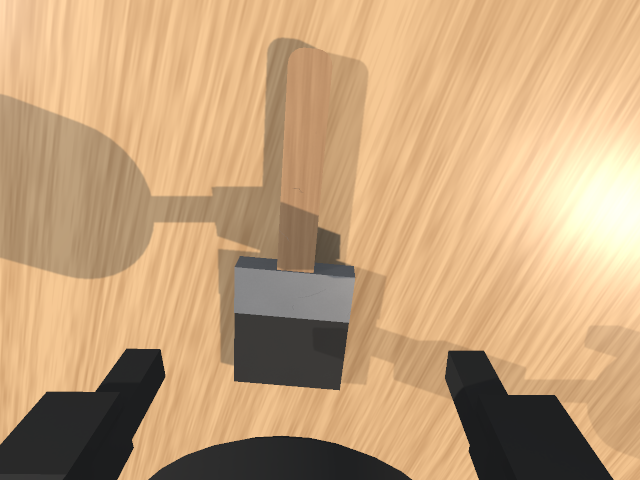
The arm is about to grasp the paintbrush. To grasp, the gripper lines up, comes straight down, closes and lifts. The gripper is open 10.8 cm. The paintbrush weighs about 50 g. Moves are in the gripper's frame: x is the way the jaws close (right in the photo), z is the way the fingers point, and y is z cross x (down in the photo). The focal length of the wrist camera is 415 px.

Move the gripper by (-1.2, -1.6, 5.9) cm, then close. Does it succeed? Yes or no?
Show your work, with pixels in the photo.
Open fingertips: (179, 258) and (393, 258)
Their height above the table: 0.5 cm
Way in: clear.
The fingers overlap it by 0.8 cm from their tips.
Width at the pads: 4.5 cm
Once gripped, the pads press on it about 10° from head-on.
Weight: about 50 g
Center of mass: (295, 276), 0.8 cm horizontally from the middle of where it's gripped
The pads can hold that.
Answer: Yes

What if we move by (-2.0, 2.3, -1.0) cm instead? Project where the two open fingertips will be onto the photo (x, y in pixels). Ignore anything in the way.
(114, 425) and (393, 427)

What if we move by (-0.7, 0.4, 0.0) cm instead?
(148, 367) and (425, 368)

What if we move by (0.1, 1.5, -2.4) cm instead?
(149, 439) and (461, 442)

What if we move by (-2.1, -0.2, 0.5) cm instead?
(117, 347) and (389, 349)

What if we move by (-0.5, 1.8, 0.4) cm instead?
(164, 388) and (426, 390)

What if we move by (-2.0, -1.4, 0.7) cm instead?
(117, 318) and (393, 319)
